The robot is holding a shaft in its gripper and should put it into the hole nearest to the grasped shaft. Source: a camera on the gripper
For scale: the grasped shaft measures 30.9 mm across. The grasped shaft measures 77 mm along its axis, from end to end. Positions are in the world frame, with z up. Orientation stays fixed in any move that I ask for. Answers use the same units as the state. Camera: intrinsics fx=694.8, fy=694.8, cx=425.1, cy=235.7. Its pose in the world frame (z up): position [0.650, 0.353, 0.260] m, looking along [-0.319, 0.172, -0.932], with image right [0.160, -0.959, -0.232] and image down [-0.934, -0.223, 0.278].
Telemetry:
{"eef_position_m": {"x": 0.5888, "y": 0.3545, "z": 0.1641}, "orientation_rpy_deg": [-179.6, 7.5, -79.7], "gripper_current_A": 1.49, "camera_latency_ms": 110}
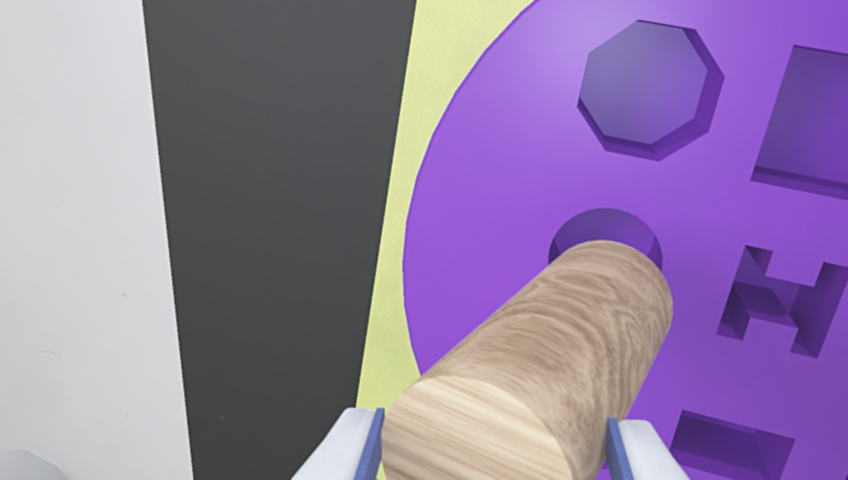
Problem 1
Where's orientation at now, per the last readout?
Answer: [-179.6, 7.5, -79.7]
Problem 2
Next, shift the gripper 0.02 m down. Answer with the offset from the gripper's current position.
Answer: {"x": 0.0000, "y": 0.0000, "z": -0.0200}
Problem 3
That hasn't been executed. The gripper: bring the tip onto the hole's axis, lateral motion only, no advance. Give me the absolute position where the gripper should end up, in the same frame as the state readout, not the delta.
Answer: {"x": 0.5887, "y": 0.3545, "z": 0.1641}
